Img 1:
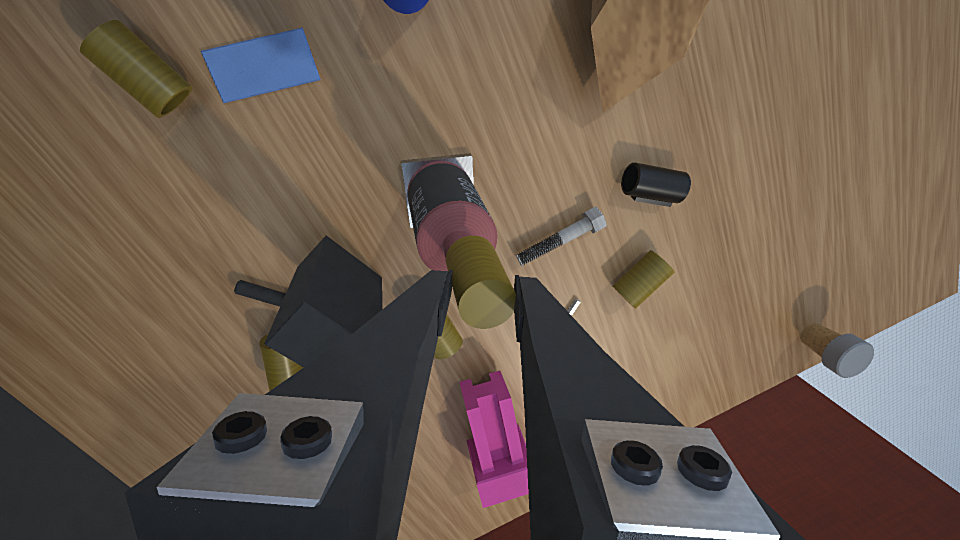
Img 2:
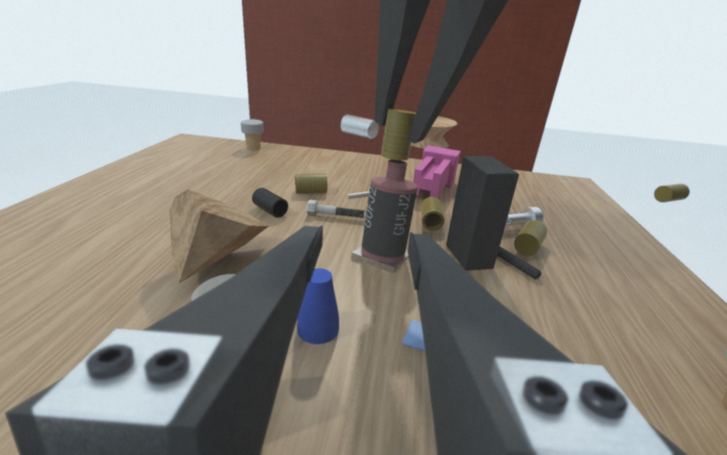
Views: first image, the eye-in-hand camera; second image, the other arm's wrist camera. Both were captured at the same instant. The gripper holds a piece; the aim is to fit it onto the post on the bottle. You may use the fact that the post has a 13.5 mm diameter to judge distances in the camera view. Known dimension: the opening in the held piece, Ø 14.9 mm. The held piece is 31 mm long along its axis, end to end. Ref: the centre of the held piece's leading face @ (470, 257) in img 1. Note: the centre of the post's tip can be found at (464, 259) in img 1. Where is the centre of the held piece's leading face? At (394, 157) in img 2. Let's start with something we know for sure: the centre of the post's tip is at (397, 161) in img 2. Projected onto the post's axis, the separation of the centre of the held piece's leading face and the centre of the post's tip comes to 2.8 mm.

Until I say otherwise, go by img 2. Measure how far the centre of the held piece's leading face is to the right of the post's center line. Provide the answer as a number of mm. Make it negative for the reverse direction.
-3
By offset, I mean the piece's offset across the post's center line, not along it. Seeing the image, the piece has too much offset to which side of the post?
The left
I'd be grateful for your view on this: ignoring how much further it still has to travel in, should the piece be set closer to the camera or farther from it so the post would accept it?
farther
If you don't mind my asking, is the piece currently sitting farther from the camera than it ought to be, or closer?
closer
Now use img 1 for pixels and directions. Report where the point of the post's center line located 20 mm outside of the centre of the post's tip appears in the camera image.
(474, 288)
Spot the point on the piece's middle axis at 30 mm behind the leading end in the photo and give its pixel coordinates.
(487, 303)
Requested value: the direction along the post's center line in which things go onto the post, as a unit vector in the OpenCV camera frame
[-0.20, -0.51, 0.84]
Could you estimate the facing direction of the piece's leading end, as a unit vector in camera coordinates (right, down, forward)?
[-0.20, -0.51, 0.84]
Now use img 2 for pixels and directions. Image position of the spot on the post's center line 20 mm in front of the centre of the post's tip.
(402, 132)
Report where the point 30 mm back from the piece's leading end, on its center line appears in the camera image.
(402, 112)
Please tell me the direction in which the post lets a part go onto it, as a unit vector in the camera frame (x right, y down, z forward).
[-0.13, 0.92, 0.36]
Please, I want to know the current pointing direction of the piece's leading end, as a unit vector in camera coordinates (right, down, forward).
[-0.14, 0.92, 0.36]
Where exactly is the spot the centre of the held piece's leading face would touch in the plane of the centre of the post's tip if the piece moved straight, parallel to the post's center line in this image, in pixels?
(393, 161)
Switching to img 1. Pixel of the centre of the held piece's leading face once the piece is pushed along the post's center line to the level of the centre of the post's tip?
(469, 254)
